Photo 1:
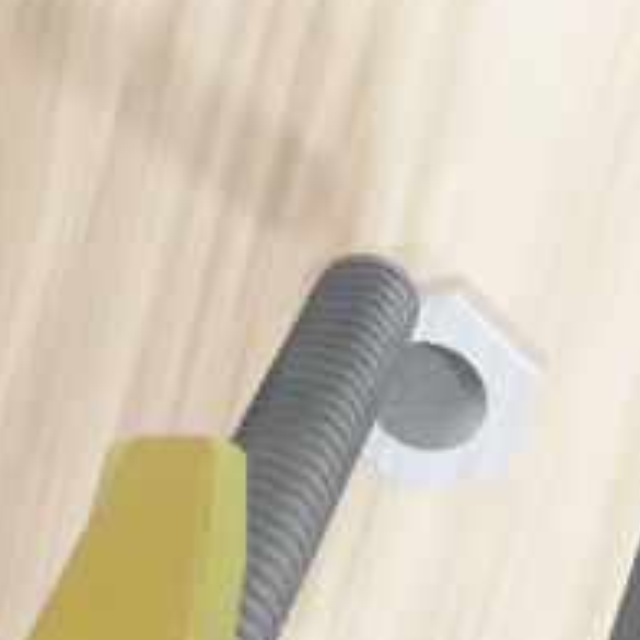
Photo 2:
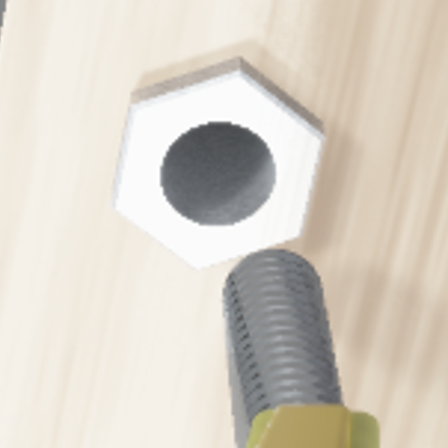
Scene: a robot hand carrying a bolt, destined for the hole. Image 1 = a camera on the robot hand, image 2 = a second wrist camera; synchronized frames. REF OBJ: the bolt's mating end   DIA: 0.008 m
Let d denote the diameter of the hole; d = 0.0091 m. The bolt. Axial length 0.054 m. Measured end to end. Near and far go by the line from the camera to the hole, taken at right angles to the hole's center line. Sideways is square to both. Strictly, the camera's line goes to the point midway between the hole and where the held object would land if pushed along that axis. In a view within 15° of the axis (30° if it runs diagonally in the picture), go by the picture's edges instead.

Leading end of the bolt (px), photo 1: (368, 300)
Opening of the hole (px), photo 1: (426, 397)
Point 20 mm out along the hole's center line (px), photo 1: (369, 548)
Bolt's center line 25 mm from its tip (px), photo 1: (274, 490)
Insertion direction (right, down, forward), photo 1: [0.17, -0.32, 0.93]
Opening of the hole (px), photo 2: (218, 174)
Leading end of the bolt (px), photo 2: (271, 291)
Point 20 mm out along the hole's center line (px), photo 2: (223, 294)
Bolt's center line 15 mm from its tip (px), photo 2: (284, 385)
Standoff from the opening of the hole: 3 mm
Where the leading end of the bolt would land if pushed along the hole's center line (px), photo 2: (270, 274)
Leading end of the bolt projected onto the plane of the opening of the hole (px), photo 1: (376, 281)
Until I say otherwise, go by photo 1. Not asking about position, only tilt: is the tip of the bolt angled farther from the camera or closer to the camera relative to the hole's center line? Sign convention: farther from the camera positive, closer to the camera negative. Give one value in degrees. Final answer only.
-1
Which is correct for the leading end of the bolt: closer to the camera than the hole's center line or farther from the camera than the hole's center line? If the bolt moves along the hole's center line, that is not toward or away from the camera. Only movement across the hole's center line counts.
Closer
